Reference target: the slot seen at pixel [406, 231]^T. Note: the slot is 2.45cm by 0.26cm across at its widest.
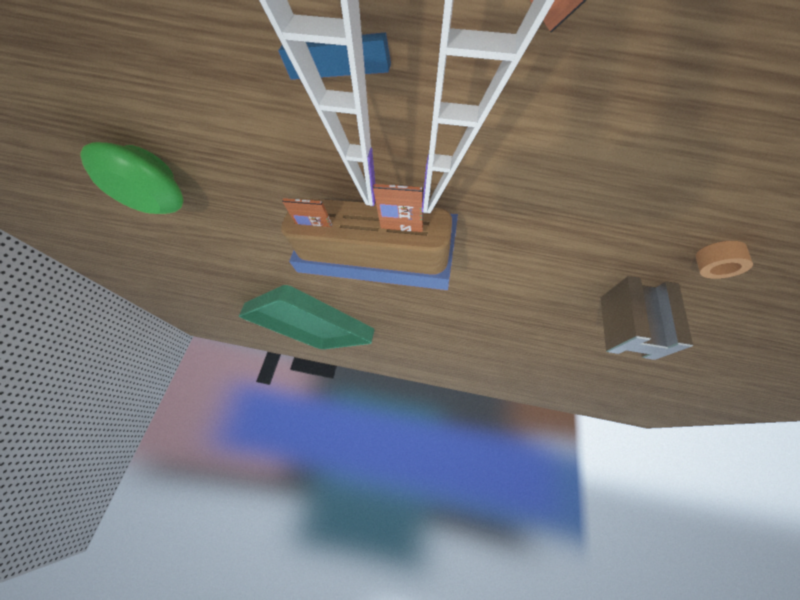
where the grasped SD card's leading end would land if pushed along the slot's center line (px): (402, 234)
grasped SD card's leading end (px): (401, 228)
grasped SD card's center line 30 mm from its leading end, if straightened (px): (396, 189)
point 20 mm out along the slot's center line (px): (404, 207)
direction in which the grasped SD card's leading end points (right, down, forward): [0.07, 0.42, 0.90]
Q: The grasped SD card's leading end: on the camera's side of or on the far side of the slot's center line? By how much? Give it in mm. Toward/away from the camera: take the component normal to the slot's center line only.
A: camera's side, 2 mm
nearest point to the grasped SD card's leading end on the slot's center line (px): (406, 226)
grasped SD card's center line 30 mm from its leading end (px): (397, 190)
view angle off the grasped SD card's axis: 38°
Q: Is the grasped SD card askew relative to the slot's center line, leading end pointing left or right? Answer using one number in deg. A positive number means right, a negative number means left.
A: -1
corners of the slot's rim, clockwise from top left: (387, 228), (427, 231), (427, 235), (386, 231)
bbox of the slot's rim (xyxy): [386, 228, 427, 235]
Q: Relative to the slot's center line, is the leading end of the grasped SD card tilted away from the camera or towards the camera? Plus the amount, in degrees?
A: away, 2°
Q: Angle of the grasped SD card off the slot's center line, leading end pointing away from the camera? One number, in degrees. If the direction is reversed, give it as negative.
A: 2
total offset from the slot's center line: 3 mm
